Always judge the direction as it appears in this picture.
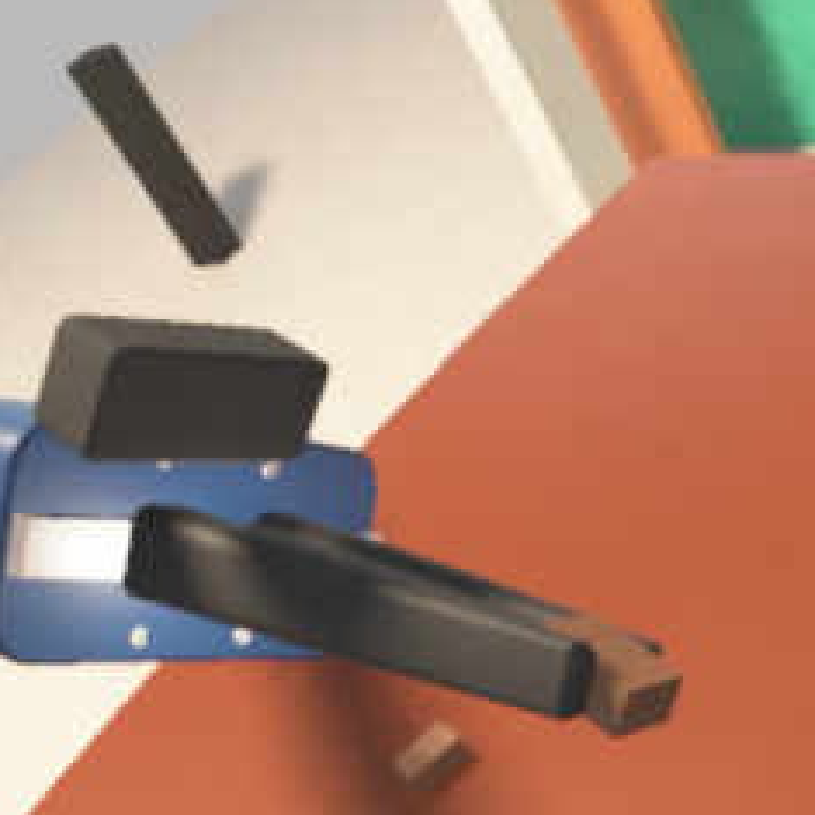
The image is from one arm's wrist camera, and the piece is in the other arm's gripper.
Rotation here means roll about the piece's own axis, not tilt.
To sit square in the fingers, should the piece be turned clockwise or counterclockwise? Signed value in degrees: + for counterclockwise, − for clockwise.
-14
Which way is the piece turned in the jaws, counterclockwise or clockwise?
counterclockwise
